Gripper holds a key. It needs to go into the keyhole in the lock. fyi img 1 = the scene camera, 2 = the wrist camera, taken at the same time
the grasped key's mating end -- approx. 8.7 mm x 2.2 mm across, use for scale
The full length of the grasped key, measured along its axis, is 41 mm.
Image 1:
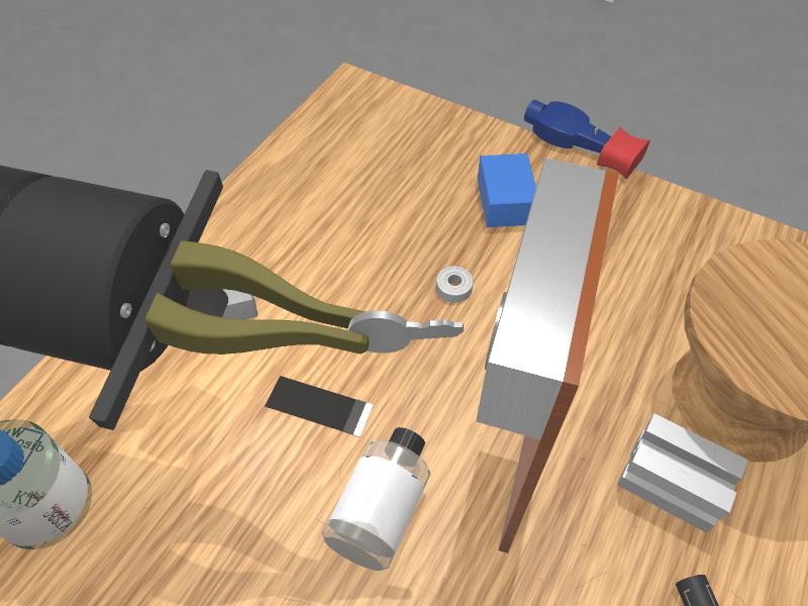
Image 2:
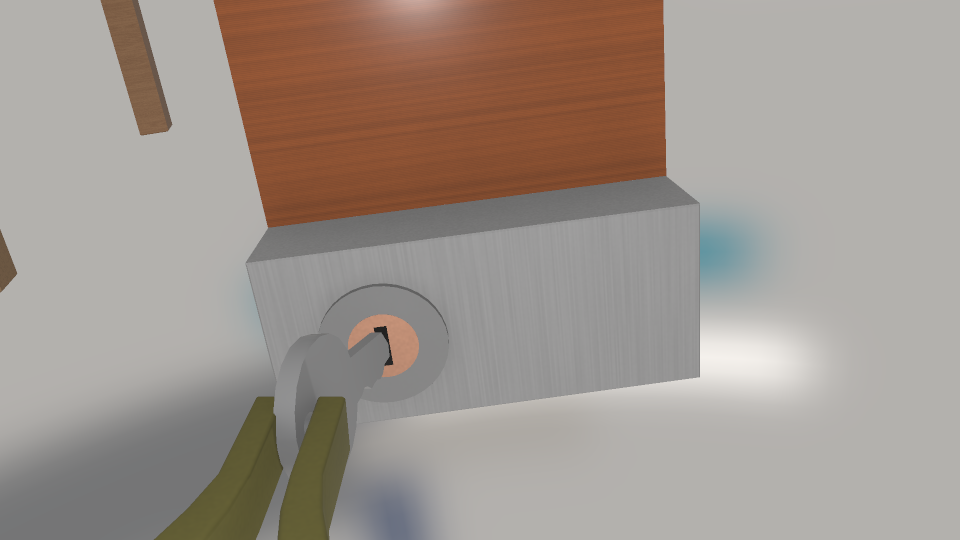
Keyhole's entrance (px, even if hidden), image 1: (494, 330)
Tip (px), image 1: (463, 326)
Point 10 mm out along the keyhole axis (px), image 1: (465, 323)
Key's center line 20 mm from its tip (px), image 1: (406, 330)
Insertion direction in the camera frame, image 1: [0.96, 0.24, -0.17]
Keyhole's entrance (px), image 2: (383, 346)
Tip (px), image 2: (383, 350)
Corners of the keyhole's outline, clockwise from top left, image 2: (373, 327), (386, 325), (393, 364), (380, 366)
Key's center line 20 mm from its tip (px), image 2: (344, 386)
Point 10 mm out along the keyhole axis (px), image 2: (380, 370)
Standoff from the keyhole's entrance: 11.0 mm
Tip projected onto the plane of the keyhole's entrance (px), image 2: (386, 324)
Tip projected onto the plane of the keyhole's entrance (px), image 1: (494, 334)
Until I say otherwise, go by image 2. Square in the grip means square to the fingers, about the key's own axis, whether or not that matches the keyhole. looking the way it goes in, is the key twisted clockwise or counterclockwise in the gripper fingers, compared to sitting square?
counterclockwise
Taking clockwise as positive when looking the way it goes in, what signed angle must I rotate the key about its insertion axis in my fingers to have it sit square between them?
5°
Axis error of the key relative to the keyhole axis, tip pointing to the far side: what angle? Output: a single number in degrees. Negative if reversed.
8
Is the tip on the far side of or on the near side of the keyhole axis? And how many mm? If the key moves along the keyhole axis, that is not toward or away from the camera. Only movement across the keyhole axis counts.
5.0 mm to the near side
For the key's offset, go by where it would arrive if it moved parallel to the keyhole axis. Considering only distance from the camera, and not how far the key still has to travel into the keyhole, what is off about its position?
It is too close to the camera
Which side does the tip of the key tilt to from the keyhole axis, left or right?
Right
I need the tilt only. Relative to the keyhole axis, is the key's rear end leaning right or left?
Left
